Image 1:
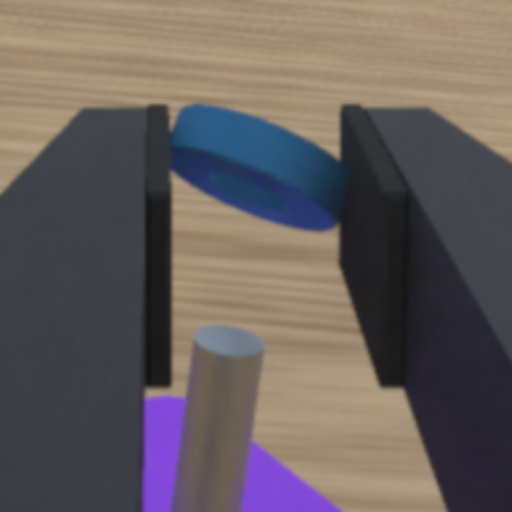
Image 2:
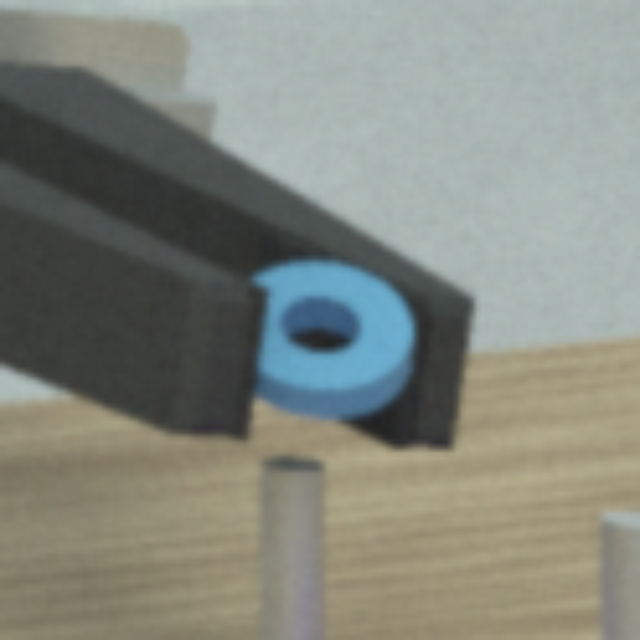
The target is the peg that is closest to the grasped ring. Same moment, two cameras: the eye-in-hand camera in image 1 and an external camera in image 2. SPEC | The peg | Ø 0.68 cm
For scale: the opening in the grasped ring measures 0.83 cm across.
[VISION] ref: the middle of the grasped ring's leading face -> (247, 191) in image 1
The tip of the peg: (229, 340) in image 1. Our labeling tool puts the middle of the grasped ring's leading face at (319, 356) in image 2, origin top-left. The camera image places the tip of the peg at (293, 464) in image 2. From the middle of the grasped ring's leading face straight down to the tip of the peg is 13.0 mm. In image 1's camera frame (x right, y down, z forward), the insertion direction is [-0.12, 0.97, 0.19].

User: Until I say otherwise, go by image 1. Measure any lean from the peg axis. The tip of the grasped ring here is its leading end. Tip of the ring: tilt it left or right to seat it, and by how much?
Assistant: Right by 14°

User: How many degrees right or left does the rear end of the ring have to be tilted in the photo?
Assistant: 14° left.

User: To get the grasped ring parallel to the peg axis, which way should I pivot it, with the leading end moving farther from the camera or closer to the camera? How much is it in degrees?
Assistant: farther, 32 deg

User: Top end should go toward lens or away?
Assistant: toward

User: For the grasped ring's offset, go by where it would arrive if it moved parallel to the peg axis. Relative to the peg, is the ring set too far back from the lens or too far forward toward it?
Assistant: Too far back from the lens, 6 mm.

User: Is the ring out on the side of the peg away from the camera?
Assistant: Yes
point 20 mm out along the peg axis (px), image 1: (256, 140)
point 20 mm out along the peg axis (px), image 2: (294, 280)
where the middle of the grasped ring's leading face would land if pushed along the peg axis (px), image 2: (319, 476)
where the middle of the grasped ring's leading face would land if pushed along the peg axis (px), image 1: (230, 316)
